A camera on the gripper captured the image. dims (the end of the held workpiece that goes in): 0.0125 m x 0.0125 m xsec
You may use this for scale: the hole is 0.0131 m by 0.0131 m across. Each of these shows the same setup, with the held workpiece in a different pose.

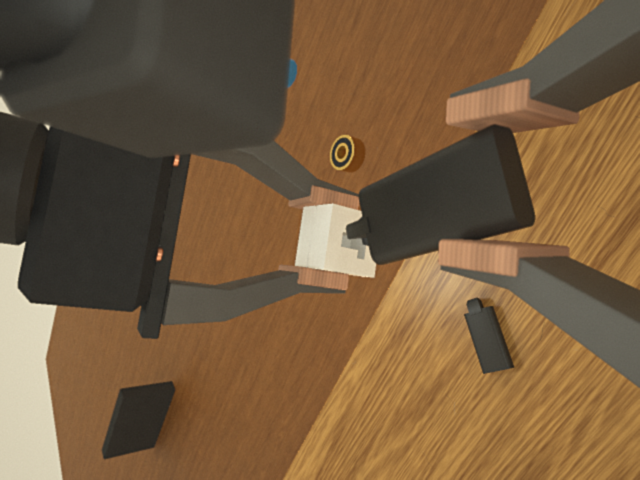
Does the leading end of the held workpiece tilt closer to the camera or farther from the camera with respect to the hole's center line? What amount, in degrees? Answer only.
Closer, 2 degrees
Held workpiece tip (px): (356, 232)
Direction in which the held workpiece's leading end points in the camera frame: [-0.56, 0.23, 0.80]
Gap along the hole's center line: 11.3 mm

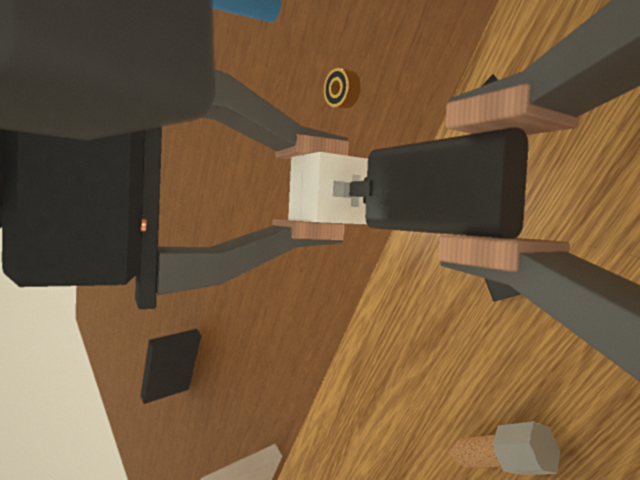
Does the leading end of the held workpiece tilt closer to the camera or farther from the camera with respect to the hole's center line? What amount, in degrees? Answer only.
0 degrees
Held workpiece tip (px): (359, 190)
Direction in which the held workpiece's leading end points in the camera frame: [-0.53, -0.07, 0.84]
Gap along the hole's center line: 5.7 mm

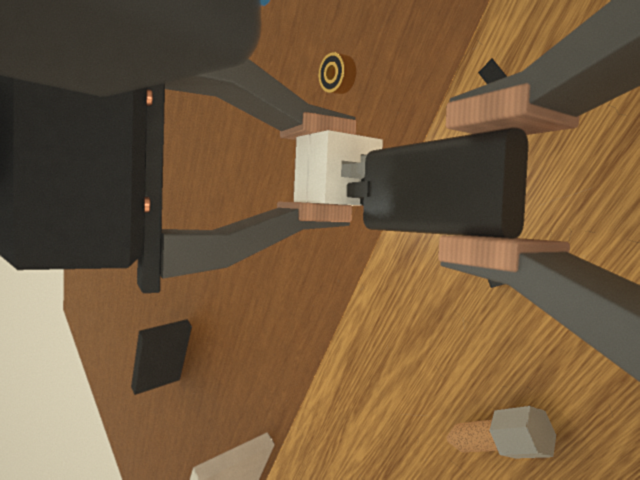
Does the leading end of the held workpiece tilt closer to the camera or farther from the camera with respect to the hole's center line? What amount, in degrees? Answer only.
0 degrees
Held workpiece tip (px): (356, 191)
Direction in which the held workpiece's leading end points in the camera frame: [-0.56, -0.06, 0.83]
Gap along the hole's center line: 0.6 mm

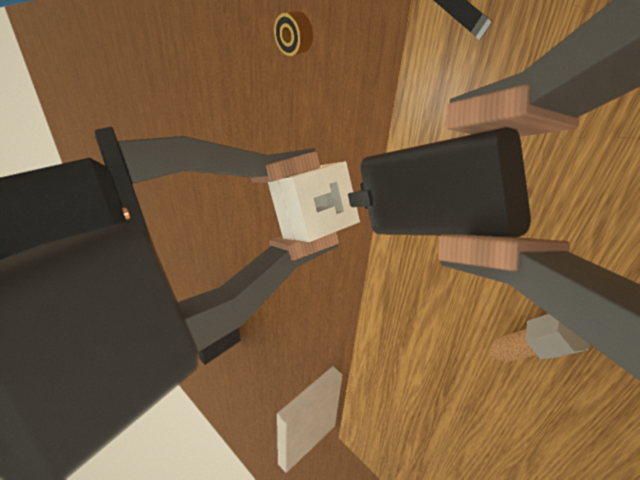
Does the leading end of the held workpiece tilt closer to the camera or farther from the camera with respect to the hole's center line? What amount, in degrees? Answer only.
Closer, 1 degree
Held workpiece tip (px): (358, 197)
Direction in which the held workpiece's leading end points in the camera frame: [-0.54, -0.02, 0.84]
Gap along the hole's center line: 14.5 mm

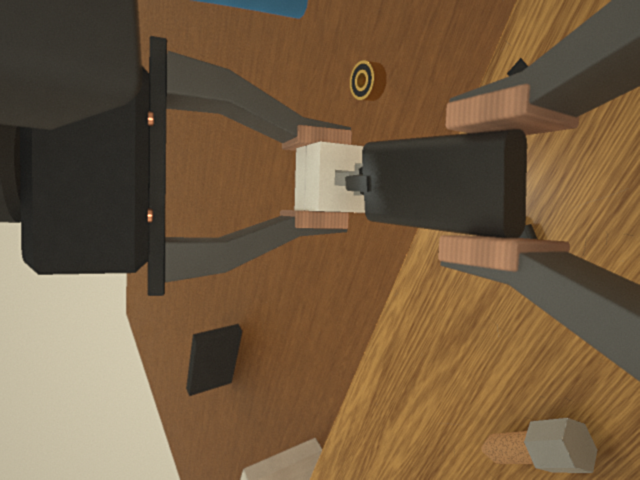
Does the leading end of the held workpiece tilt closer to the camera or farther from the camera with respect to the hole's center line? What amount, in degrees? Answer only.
Closer, 7 degrees
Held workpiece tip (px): (355, 181)
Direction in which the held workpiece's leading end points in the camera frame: [-0.57, -0.12, 0.81]
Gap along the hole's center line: 7.0 mm

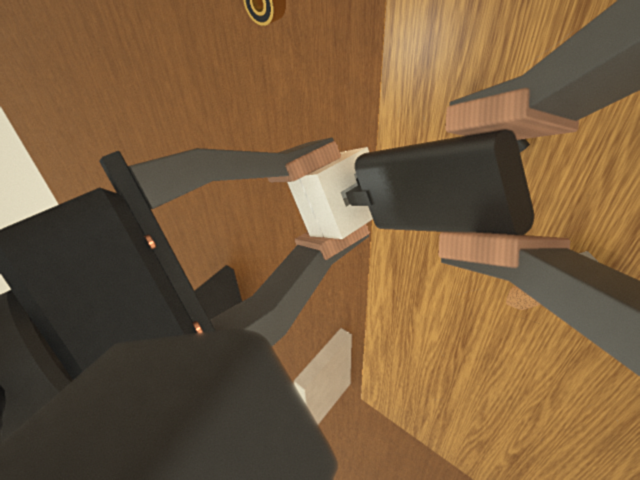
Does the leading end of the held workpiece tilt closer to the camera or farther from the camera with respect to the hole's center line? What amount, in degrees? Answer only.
0 degrees
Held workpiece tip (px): (355, 192)
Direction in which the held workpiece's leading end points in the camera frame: [-0.56, -0.05, 0.83]
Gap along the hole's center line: 0.2 mm

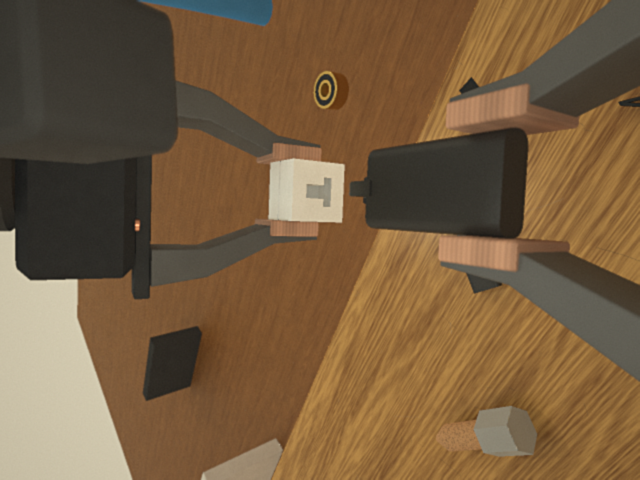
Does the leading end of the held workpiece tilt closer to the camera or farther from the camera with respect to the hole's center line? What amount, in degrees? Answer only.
0 degrees
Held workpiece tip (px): (359, 190)
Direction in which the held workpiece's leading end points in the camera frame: [-0.53, -0.07, 0.84]
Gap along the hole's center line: 29.3 mm

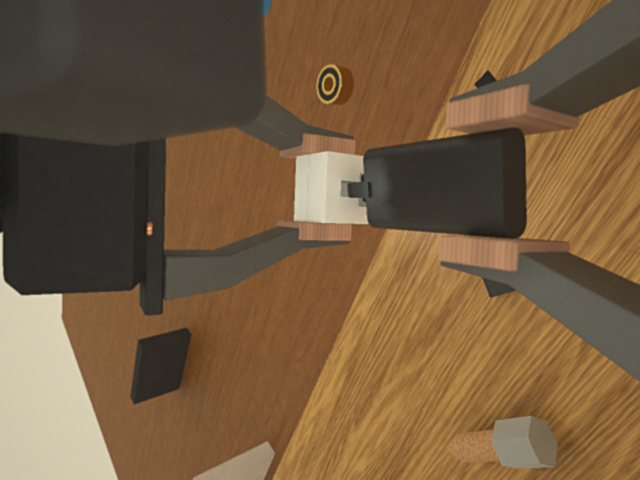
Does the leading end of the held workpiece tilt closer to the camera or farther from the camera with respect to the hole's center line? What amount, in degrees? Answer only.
Farther, 1 degree
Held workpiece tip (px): (357, 189)
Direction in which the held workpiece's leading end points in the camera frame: [-0.55, -0.07, 0.83]
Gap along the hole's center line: 1.7 mm
